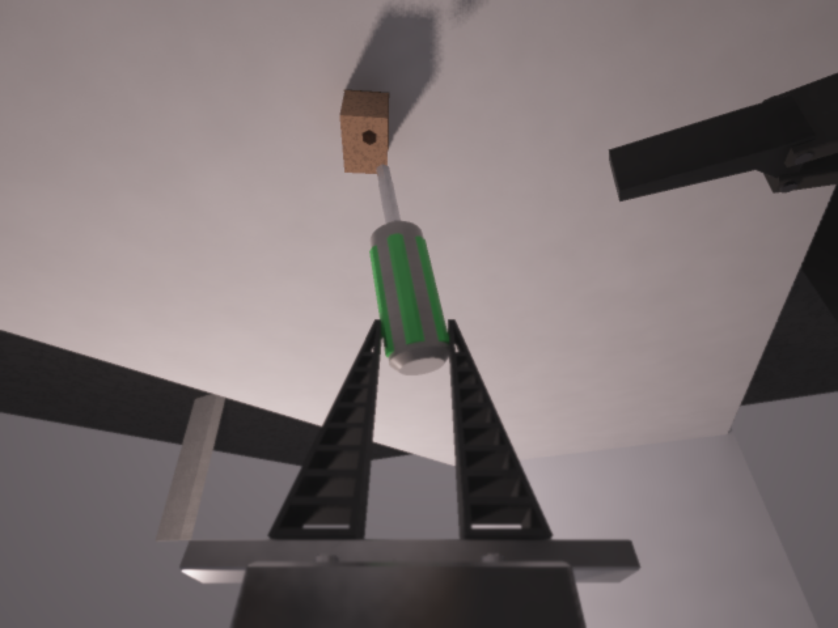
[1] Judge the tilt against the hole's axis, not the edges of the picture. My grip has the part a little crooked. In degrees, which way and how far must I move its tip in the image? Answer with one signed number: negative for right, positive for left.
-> -10.1°

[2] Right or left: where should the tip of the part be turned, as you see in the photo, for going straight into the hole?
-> right

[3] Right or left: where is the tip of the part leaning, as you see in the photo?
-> left

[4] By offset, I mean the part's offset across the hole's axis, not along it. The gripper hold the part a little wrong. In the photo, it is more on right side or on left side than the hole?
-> Right side

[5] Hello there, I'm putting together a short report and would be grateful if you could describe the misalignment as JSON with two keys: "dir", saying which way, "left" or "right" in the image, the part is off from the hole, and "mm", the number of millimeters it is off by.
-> {"dir": "right", "mm": 7}

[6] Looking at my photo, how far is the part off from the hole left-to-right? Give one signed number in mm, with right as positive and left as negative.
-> +7 mm

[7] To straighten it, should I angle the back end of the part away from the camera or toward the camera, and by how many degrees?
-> Toward the camera, 9.4 degrees

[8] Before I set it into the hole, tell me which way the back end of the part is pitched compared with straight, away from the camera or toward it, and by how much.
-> Away from the camera by 9.4°

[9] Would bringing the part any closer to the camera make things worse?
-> No
